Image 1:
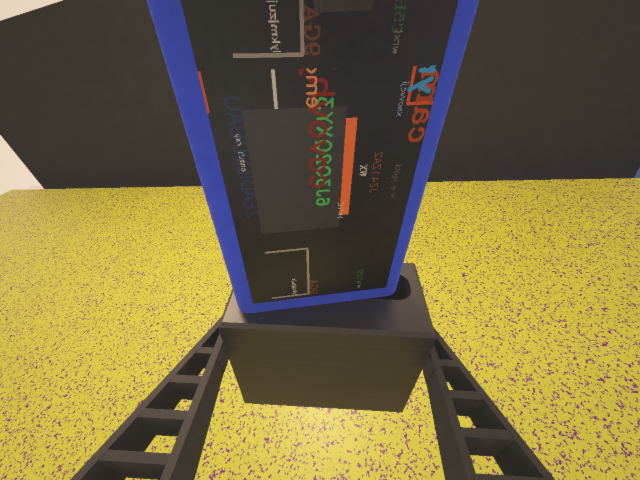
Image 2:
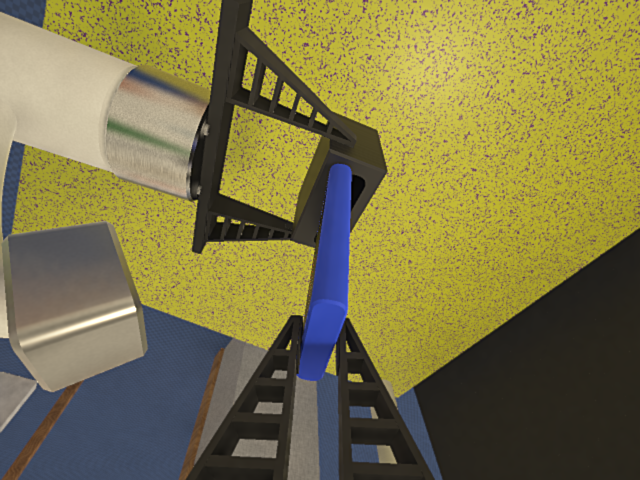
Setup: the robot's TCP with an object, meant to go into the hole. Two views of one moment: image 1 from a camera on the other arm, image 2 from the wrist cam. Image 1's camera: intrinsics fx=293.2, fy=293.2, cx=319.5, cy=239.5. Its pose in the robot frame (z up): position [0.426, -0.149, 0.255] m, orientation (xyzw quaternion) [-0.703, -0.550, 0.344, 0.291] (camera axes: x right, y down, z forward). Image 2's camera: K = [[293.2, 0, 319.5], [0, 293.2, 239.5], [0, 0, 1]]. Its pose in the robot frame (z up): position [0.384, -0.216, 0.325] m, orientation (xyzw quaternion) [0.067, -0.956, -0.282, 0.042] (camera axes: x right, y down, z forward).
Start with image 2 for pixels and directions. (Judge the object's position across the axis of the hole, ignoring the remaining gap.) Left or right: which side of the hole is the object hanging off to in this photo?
left
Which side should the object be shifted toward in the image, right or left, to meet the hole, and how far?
Right, 2.6 mm
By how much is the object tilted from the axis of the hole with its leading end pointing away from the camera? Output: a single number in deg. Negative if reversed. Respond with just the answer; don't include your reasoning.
1
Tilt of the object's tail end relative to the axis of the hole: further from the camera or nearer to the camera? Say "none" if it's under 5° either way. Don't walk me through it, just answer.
none
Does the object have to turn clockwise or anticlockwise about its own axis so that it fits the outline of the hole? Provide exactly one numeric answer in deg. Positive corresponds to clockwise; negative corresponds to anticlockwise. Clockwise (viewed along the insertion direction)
12
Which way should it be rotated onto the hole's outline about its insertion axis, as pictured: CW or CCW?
CW
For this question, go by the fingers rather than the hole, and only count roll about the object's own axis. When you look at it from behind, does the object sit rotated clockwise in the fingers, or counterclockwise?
clockwise
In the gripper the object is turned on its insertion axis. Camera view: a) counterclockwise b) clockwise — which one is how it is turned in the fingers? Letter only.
b
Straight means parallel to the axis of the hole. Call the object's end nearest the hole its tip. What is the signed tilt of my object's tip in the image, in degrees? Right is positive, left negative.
3°
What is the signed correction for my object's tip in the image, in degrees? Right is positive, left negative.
-3°
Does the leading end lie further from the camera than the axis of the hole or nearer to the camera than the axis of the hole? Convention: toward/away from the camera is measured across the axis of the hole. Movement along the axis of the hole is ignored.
Nearer
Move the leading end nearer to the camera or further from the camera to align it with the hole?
Further
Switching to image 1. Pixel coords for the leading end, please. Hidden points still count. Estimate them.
(318, 292)
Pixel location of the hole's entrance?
(332, 283)
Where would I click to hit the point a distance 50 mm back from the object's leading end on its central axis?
(320, 133)
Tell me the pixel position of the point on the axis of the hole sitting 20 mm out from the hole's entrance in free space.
(335, 234)
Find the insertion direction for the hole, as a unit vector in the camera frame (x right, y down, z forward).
[-0.01, 0.78, 0.63]
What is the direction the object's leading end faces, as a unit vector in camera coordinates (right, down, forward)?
[-0.01, 0.74, 0.67]
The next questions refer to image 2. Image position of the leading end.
(332, 206)
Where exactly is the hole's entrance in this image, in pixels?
(337, 214)
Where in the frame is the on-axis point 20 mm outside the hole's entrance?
(337, 239)
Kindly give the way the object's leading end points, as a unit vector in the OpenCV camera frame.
[0.09, -0.65, 0.75]
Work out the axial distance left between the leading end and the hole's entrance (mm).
0.5 mm
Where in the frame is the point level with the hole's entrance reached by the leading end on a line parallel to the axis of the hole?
(332, 205)
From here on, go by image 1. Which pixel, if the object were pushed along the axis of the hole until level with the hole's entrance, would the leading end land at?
(318, 293)
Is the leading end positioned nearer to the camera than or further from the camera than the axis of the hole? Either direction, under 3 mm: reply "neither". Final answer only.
Nearer
